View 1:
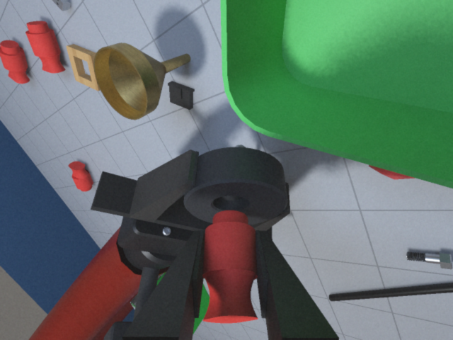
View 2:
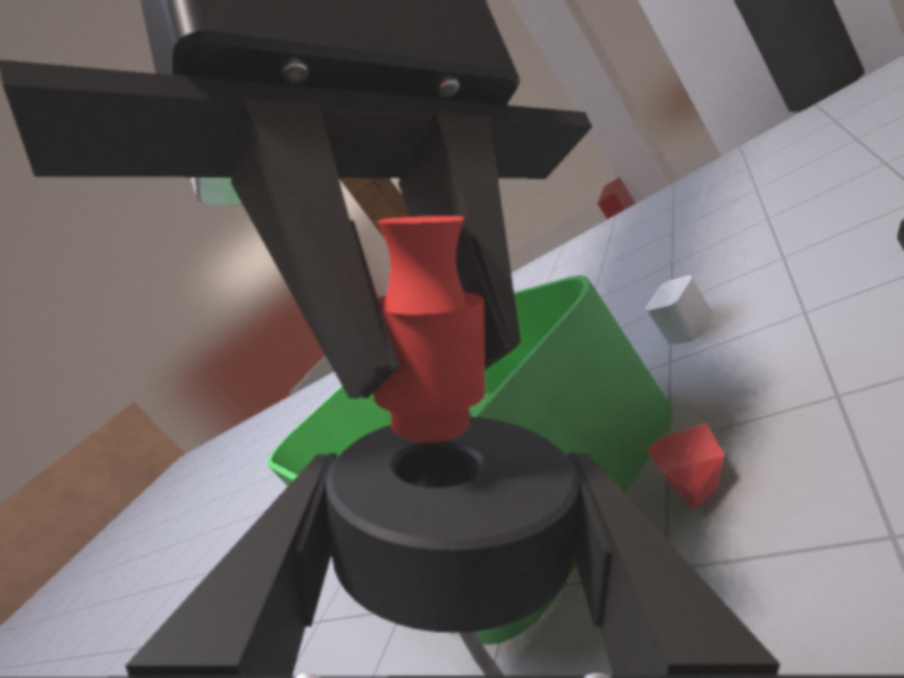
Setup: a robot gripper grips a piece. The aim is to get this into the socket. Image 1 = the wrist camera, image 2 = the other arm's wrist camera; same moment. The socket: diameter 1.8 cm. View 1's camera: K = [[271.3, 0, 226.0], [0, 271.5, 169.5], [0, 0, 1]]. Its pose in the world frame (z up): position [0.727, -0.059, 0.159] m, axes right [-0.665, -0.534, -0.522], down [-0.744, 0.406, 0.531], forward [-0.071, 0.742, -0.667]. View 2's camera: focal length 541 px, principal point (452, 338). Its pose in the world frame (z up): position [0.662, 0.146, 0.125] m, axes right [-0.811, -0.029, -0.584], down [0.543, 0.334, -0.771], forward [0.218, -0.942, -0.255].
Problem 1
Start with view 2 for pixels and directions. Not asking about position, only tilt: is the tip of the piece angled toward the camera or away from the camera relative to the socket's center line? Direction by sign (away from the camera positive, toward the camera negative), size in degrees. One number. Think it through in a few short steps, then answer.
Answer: If it were straight, the piece would be seen about 65° from end-on
It's seen about 66° from end-on
Its rear end leans 66 - 65 = 1° away from the camera, so its tip points toward the camera
Final answer: -1
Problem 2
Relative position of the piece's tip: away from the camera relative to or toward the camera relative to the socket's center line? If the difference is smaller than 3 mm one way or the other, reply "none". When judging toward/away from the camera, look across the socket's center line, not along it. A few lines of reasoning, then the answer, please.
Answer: View 2: tip at (430, 425), socket at (437, 462)
View 1: tip at (230, 217), socket at (230, 205)
Let g be the gap along the axis, d the offset away from view 2's camera, and s the offset to the right in view 2
s ≈ -1.3 mm
In view 2 it looks 7.5 mm out along the axis: 0.87 g + 0.49 d = 7.5
In view 1 it looks 6.0 mm out along the axis: 0.9 g - 0.38 d + 0.21 s = 6.0
Solving: g = 7.7 mm, d = 1.7 mm
Final answer: none
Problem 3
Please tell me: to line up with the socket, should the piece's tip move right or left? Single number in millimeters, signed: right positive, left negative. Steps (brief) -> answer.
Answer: Tip at (430, 425), socket at (437, 462)
Gap along the axis ≈ 7.7 mm
Pushed straight in, it lands at (431, 458)
Its miss has a component of 6.0 px left
Scale that way ≈ 4.69 px/mm
Offset = 6.0 / 4.69 = 1.3 mm
Final answer: 1.3
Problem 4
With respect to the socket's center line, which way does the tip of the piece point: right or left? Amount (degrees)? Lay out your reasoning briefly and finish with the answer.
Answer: Tip at (430, 425)
30 mm back along its center line: (424, 284)
If it were straight, that would be at (428, 285)
The difference has a component of 3.9 px left
At about 5.1 px/mm, that's 3.9 / 5.1 = 0.8 mm
Its rear end leans asin(0.8 / 30) = 2° that way, so its tip points right
Final answer: right, 2 degrees
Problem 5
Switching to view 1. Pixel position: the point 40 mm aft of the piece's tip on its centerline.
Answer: (229, 312)
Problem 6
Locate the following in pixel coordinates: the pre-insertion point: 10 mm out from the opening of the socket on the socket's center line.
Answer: (230, 224)
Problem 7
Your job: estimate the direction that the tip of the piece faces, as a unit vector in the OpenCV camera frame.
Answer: [0.02, -0.82, 0.57]
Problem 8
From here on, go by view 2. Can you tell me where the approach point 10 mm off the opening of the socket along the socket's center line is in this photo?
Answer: (436, 419)
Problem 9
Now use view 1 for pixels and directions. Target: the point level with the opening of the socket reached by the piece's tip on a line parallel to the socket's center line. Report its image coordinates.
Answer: (230, 203)
